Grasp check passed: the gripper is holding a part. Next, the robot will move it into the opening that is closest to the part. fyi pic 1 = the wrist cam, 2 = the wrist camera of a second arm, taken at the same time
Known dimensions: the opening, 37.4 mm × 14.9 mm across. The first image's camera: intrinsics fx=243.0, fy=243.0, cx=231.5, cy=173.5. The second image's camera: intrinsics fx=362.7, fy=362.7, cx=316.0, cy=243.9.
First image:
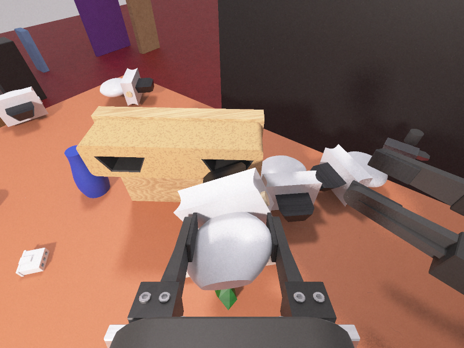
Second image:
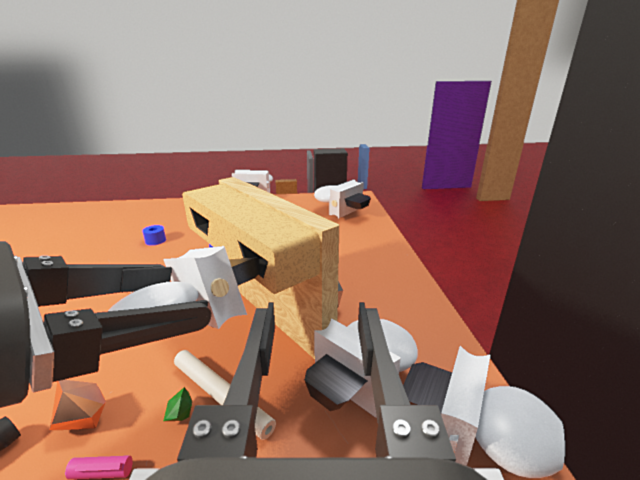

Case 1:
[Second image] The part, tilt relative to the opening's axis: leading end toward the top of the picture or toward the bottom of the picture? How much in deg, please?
up, 1°
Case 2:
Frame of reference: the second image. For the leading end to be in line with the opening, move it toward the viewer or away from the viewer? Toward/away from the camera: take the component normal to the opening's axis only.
toward
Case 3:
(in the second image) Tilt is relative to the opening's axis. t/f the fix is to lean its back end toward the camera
false
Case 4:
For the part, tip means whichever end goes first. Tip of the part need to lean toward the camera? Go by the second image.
Yes
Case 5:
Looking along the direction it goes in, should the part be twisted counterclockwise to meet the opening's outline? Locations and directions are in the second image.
No.
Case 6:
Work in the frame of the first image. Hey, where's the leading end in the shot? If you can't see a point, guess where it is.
[227, 171]
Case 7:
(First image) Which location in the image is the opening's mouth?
[227, 167]
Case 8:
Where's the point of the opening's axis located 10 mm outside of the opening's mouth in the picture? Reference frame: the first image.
[226, 176]
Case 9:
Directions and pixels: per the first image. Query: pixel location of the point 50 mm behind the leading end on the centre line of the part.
[226, 226]
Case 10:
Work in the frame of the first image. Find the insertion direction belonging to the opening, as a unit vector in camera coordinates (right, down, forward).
[0.04, -0.72, 0.69]
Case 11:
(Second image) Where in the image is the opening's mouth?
[253, 260]
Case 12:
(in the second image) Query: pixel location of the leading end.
[251, 265]
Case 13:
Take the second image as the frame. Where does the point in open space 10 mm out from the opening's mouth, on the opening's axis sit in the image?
[239, 265]
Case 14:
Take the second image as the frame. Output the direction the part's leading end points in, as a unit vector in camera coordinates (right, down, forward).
[0.74, -0.31, 0.59]
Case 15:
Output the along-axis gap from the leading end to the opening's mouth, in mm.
1.6 mm
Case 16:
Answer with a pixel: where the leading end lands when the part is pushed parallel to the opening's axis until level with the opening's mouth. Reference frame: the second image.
[253, 264]
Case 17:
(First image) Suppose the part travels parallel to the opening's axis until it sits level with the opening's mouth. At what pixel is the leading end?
[227, 170]
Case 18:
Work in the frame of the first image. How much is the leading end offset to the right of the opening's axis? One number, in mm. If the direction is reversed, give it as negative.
0.3
